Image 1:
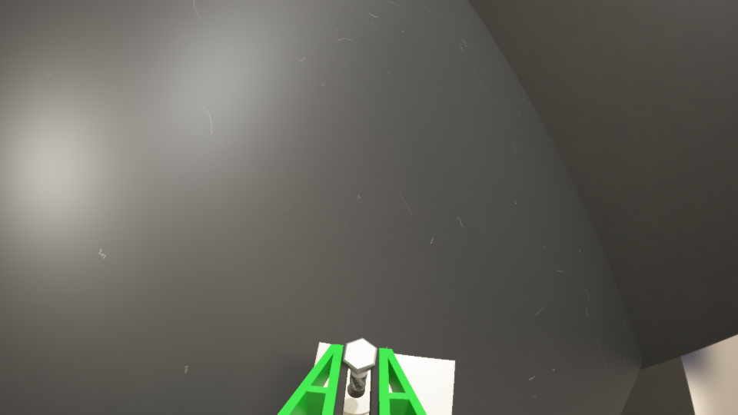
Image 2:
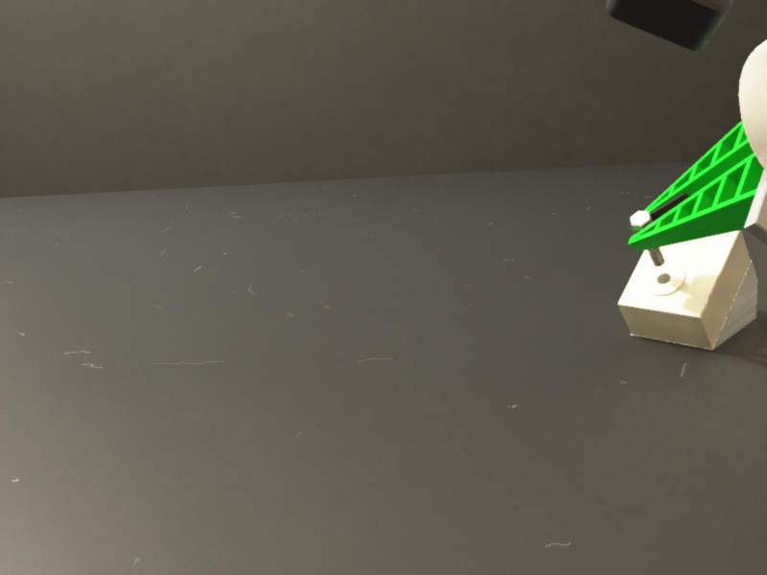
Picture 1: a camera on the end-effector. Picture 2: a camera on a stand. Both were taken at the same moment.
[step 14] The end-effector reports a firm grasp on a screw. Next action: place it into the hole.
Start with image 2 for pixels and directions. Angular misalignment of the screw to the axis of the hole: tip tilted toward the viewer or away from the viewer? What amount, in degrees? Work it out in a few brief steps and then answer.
Tip at (659, 262)
30 mm back along its center line: (641, 222)
If it were straight, that would be at (642, 221)
The difference has a component of 0.1 px away from the viewer
At about 1.49 px/mm, that's 0.1 / 1.49 = 0.1 mm
Its back end leans asin(0.1 / 30) = 0° that way
Answer: 0 degrees
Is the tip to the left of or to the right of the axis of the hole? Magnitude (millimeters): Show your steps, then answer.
Tip at (659, 262), hole at (663, 278)
Gap along the axis ≈ 12.0 mm
Pushed straight in, it lands at (665, 277)
Its miss has a component of 1.7 px to the right
Scale that way ≈ 2.08 px/mm
Offset = 1.7 / 2.08 = 0.8 mm
Answer: Right, 0.8 mm
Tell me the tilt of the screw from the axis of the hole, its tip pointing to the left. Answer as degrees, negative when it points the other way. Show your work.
Tip at (659, 262)
30 mm back along its center line: (641, 222)
If it were straight, that would be at (642, 221)
The difference has a component of 1.0 px to the left
At about 2.21 px/mm, that's 1.0 / 2.21 = 0.5 mm
Its back end leans asin(0.5 / 30) = 1° that way, so its tip points to the right
Answer: -1
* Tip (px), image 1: (358, 383)
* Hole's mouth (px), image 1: (356, 389)
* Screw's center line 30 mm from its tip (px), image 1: (359, 357)
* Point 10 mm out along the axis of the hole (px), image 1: (356, 383)
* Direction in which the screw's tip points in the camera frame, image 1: [-0.04, 0.64, 0.77]
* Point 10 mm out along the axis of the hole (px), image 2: (658, 266)
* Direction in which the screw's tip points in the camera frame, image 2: [0.45, 0.61, 0.65]
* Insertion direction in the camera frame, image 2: [0.44, 0.62, 0.65]
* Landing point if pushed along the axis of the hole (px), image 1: (357, 391)
